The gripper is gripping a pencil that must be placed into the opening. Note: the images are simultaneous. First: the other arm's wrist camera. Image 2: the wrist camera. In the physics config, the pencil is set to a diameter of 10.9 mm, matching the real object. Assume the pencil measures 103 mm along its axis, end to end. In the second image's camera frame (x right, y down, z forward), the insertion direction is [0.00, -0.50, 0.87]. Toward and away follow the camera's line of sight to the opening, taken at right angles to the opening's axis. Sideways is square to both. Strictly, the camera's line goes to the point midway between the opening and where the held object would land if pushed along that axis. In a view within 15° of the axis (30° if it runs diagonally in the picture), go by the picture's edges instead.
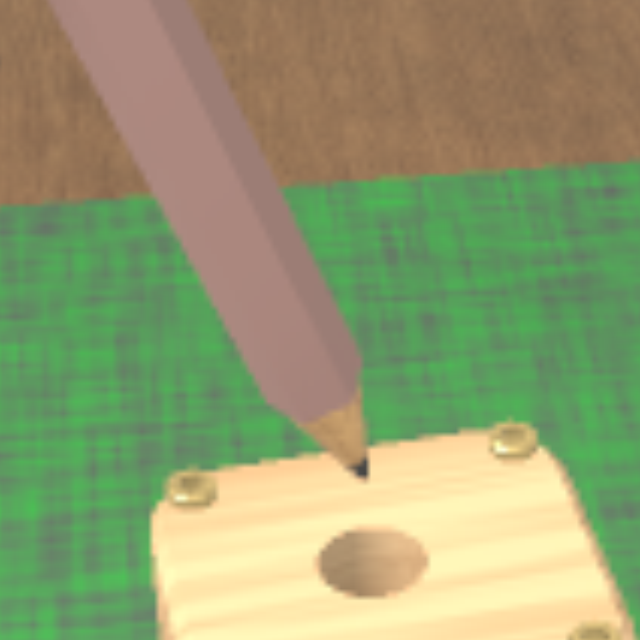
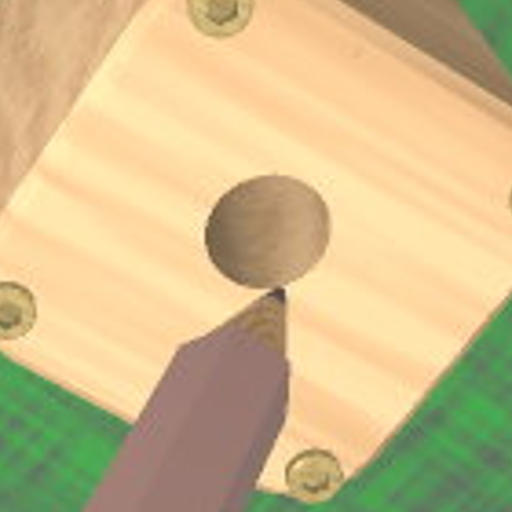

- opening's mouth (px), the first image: [372, 561]
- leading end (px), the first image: [364, 476]
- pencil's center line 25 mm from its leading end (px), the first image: [293, 338]
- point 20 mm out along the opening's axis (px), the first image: [367, 418]
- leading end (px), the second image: [280, 291]
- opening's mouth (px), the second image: [268, 232]
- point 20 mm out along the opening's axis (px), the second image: [302, 329]
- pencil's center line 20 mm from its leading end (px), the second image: [226, 395]
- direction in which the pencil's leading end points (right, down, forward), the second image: [0.37, -0.47, 0.80]
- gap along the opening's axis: 0.0125 m
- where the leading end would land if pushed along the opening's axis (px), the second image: [259, 233]
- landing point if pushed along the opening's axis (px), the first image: [367, 565]
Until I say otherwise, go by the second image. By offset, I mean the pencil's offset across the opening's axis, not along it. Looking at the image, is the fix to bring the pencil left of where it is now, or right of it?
The fix is to bring it right.
